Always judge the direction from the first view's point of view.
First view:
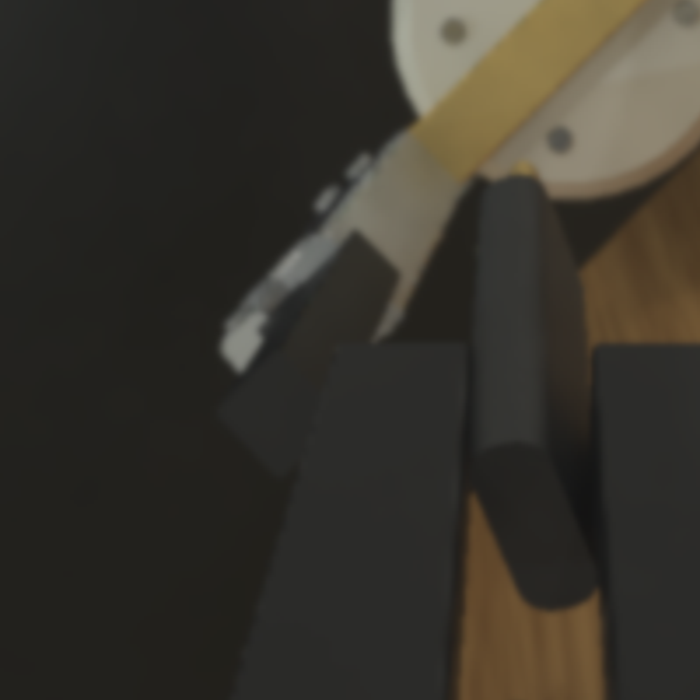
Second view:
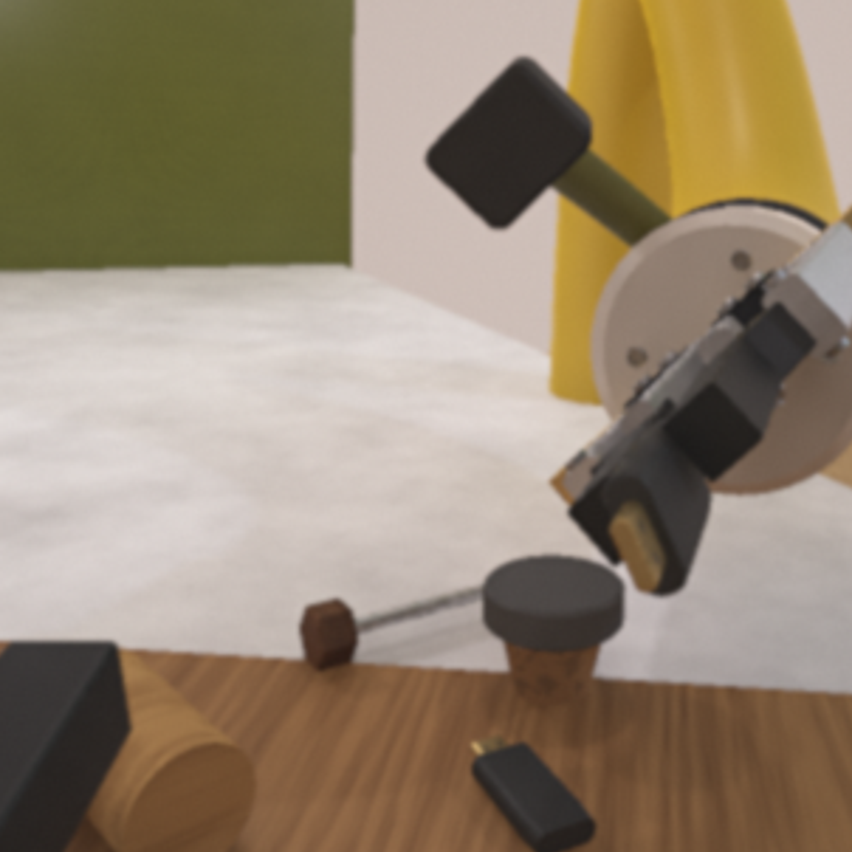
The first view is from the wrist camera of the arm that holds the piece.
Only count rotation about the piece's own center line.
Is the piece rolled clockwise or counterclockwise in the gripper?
Counterclockwise
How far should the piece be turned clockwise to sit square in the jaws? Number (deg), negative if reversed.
19
